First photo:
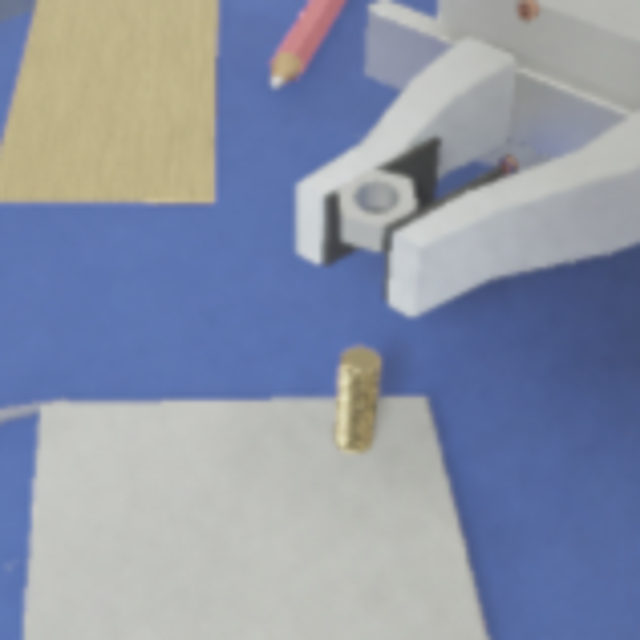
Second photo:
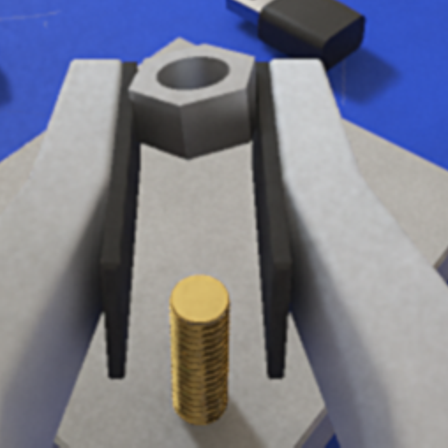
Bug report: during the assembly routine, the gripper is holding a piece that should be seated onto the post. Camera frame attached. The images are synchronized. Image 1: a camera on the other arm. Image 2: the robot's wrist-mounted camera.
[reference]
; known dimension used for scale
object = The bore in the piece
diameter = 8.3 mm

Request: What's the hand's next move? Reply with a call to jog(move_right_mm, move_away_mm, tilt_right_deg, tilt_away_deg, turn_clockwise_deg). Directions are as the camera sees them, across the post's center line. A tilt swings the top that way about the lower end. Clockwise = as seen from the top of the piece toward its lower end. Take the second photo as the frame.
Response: jog(-0.1, 1.2, 6, -12, 0)
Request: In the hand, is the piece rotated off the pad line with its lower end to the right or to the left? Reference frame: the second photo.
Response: right
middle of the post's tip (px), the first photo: (360, 358)
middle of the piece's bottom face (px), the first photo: (376, 224)
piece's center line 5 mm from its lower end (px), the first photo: (376, 204)
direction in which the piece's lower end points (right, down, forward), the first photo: [0.13, 0.65, 0.75]
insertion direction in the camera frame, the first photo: [0.03, 0.80, 0.60]
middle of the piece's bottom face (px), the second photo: (199, 127)
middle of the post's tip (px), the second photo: (199, 297)
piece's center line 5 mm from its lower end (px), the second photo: (194, 87)
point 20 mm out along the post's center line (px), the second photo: (199, 183)
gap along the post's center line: 29.9 mm
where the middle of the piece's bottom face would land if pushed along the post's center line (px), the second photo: (200, 305)
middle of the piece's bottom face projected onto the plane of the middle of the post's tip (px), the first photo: (364, 355)
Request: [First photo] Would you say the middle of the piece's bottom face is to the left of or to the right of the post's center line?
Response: right
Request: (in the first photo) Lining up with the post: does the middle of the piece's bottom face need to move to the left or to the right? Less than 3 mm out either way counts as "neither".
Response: neither
